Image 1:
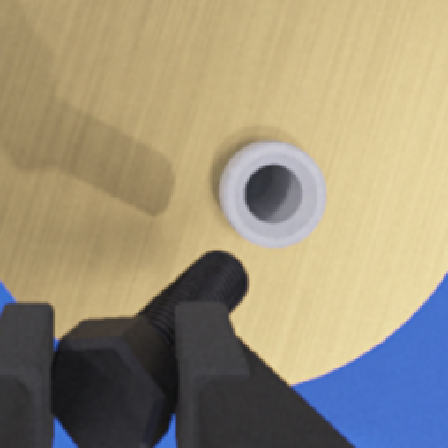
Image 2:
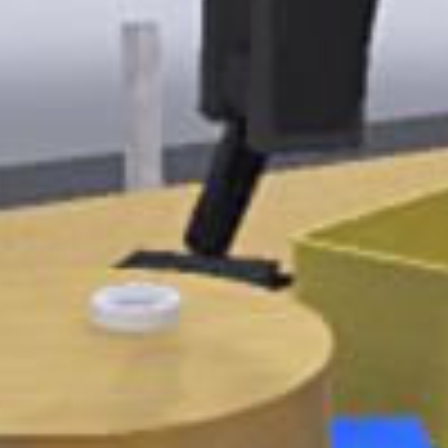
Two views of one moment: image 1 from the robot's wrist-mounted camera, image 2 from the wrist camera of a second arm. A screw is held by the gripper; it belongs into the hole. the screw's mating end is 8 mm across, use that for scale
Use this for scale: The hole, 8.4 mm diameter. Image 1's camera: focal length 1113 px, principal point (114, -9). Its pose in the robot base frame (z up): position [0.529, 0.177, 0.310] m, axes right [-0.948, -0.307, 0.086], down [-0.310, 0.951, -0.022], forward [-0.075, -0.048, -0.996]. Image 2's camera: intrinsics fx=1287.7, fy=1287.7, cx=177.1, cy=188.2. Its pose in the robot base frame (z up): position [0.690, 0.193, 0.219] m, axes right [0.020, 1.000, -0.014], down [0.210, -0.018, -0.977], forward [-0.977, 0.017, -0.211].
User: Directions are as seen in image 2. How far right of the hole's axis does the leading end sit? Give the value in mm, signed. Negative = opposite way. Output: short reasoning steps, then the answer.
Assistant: Leading end at (205, 245), hole at (136, 296)
Gap along the axis ≈ 10.2 mm
Pushed straight in, it lands at (206, 307)
Its miss has a component of 70.1 px right
Scale that way ≈ 6.18 px/mm
Offset = 70.1 / 6.18 = 11.3 mm
Final answer: 11.3
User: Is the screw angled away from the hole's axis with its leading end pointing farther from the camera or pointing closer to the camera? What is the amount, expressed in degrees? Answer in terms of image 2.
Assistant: farther, 27°
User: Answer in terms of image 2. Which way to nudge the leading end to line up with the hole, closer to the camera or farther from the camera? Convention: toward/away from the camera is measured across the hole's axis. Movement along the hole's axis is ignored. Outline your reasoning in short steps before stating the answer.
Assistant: Image 2: leading end at (205, 245), hole at (136, 296)
Image 1: leading end at (221, 278), hole at (276, 195)
Let g be the gap along the axis, d the offset away from image 2's camera, and s the offset to the right in image 2
s ≈ 11.3 mm
In image 2 it looks 7.9 mm out along the axis: 0.96 g + 0.29 d - 0.01 s = 7.9
In image 1 it looks 0.1 mm out along the axis: 0.27 g + 0.92 d + 0.27 s = 0.1
Solving: g = 10.2 mm, d = -6.2 mm
Final answer: farther
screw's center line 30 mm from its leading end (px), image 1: (123, 376)
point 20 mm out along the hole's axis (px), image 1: (314, 222)
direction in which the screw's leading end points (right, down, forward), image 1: [0.43, -0.11, 0.89]
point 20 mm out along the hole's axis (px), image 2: (133, 177)
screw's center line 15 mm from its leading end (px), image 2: (234, 173)
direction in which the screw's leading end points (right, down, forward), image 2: [-0.28, 0.74, 0.61]
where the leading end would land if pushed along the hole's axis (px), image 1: (208, 260)
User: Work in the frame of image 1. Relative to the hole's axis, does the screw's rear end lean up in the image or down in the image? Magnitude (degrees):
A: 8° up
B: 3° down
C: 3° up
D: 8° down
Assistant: D
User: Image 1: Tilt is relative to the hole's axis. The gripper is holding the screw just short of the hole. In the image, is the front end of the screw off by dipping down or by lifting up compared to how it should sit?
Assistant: up
